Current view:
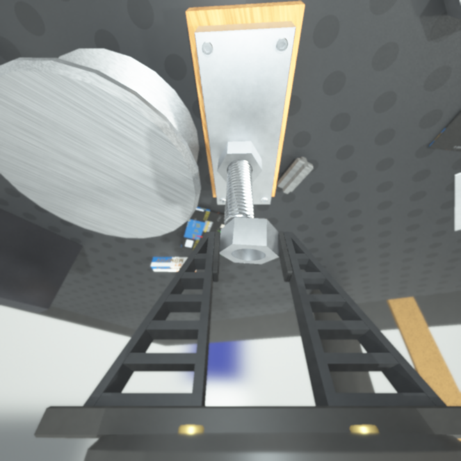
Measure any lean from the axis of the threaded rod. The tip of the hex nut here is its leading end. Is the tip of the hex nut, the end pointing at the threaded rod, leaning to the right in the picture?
Yes
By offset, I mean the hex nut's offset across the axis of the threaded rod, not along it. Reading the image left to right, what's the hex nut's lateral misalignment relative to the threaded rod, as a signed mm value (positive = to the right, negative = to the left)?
+5.5 mm
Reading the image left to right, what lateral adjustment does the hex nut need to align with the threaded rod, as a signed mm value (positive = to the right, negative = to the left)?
-5.5 mm
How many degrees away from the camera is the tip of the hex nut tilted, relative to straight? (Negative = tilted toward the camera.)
-11°
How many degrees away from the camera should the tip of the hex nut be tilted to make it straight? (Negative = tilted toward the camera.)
11°
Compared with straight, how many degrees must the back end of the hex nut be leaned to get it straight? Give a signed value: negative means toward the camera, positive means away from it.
-11°
